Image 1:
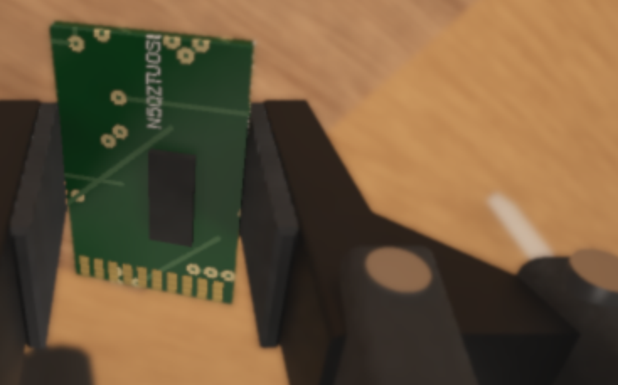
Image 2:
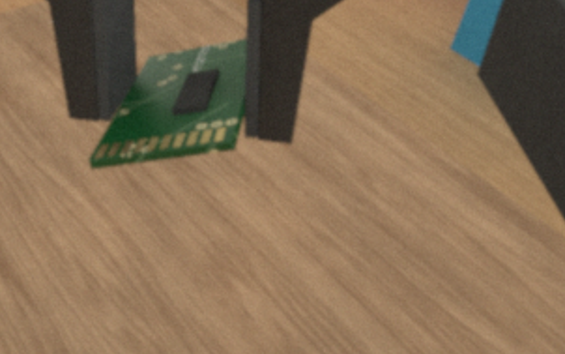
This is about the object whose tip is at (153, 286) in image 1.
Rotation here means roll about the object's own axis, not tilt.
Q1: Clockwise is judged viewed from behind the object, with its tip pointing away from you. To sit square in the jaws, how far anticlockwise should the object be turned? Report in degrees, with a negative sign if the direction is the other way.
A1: 16
